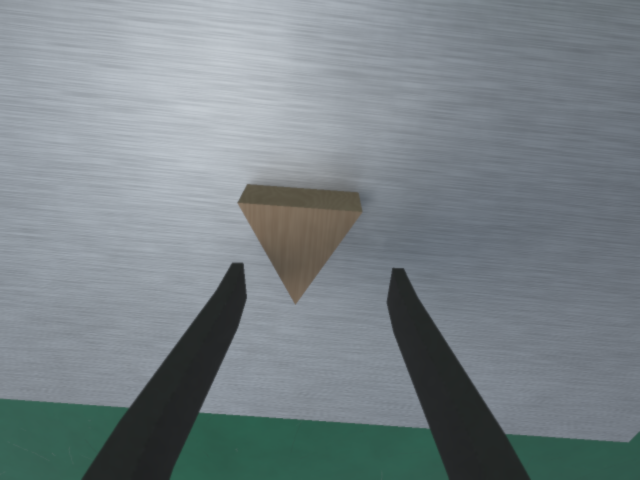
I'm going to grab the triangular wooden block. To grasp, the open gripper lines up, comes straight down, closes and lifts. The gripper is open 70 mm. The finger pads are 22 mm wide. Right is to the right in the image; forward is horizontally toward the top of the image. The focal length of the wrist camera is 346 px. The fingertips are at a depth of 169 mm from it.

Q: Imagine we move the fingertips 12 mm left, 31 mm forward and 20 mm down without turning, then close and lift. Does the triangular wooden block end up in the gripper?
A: Yes

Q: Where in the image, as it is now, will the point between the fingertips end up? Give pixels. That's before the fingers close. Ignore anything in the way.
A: (294, 207)

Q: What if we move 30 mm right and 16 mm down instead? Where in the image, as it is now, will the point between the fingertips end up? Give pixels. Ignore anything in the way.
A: (375, 265)

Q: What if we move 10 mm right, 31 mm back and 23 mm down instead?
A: (335, 301)

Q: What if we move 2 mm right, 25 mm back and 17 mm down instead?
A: (321, 299)
